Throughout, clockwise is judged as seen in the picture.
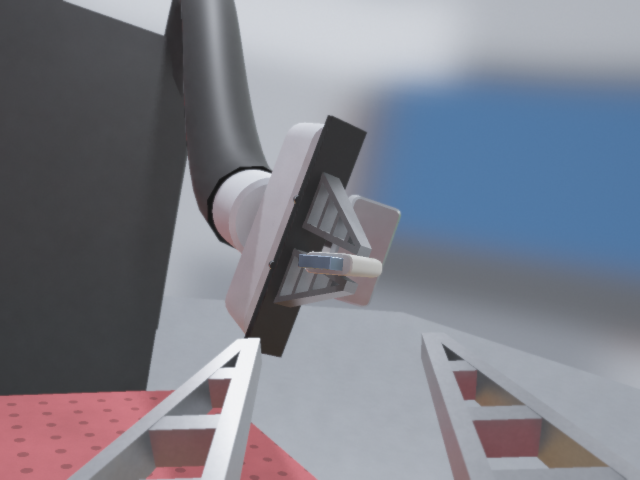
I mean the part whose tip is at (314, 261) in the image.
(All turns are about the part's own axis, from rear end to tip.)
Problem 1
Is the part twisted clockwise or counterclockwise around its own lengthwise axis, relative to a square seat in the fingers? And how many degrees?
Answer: counterclockwise, 18 deg
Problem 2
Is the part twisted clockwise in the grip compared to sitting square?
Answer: no
